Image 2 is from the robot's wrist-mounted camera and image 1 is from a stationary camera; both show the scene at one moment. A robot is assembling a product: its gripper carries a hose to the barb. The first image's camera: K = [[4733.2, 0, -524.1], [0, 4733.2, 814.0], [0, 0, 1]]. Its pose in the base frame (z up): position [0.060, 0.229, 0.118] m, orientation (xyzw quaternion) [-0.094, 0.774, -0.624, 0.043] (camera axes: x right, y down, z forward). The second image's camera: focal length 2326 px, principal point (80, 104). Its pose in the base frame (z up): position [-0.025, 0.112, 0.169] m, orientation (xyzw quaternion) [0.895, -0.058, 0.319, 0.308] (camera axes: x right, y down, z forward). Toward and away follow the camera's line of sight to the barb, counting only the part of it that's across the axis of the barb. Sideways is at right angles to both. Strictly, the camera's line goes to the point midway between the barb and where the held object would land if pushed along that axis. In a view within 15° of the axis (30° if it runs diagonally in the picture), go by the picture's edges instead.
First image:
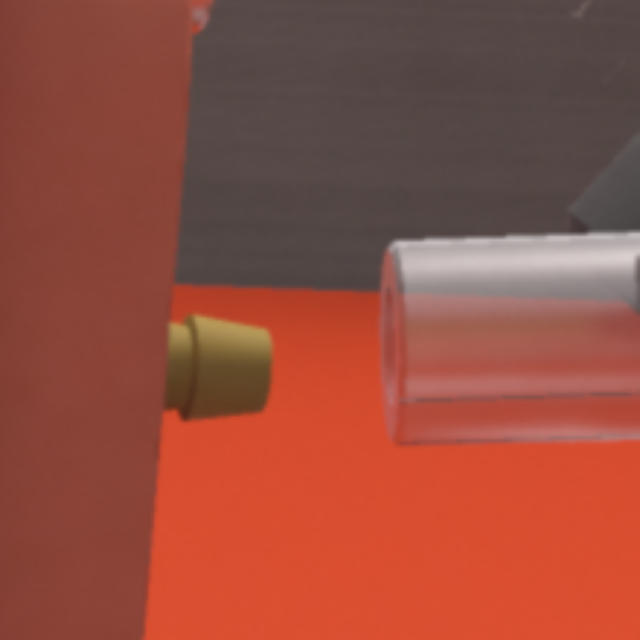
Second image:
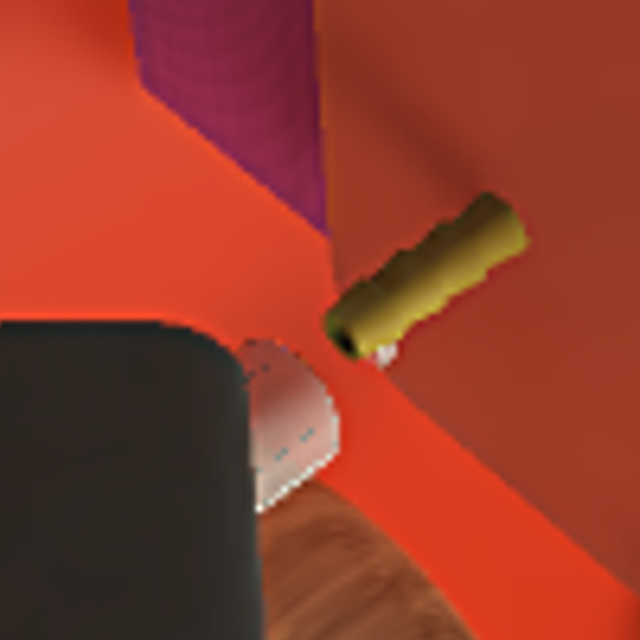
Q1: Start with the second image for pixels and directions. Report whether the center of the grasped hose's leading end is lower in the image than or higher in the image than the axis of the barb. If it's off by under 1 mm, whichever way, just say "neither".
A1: Lower
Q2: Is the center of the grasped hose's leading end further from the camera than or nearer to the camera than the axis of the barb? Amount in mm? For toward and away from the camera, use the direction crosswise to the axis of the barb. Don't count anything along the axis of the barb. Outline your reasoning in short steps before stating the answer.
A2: The second image: leading end at (289, 398), barb at (340, 337)
The first image: leading end at (389, 344), barb at (262, 371)
Let g be the gap along the axis, d the offset away from the second image's camera, and s the offset downward in the second image
s ≈ 1.3 mm
In the second image it looks 5.1 mm out along the axis: 0.92 g + 0.39 d = 5.1
In the first image it looks 5.7 mm out along the axis: 0.97 g - 0.21 d - 0.1 s = 5.7
Solving: g = 5.9 mm, d = -0.7 mm
Answer: 0.7 mm nearer
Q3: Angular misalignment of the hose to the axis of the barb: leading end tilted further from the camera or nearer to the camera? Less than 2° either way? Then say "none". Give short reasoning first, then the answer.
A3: If it were straight, the hose would be seen about 69° from end-on
It's seen about 58° from end-on
Its tail end leans 69 - 58 = 11° nearer to the camera, so its leading end points further from the camera
Answer: Further
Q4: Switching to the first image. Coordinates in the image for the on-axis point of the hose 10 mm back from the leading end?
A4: (612, 337)
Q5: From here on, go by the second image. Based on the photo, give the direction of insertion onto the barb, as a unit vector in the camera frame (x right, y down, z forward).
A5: [0.79, -0.50, 0.36]
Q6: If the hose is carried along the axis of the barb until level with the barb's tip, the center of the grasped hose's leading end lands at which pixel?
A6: (355, 350)
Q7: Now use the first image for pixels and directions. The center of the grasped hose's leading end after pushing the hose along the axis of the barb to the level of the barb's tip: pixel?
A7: (264, 339)
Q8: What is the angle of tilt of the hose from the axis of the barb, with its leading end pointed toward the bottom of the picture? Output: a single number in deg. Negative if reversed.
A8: +4
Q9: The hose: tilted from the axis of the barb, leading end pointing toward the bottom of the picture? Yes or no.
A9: Yes
